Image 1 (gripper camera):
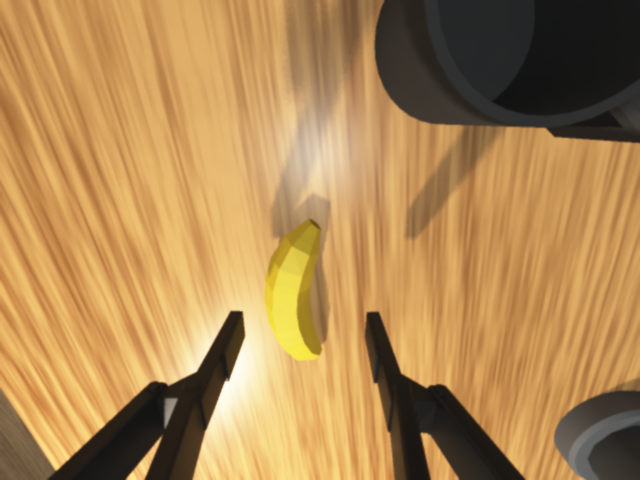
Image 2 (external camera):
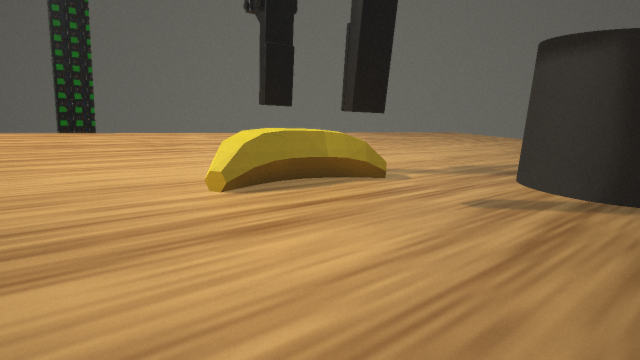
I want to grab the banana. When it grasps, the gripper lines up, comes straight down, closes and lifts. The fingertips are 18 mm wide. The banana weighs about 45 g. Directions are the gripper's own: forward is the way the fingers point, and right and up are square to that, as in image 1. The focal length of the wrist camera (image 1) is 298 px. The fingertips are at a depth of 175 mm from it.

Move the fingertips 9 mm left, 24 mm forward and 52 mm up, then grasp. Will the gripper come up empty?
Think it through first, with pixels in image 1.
Open fingertips: (231, 225) and (350, 226)
Their height above the table: 13 mm
Way in: clear.
The fingers overlap it by 5 mm from their tips.
They meet a corner or a slope.
That's too steep for friction to hold.
Answer: Yes
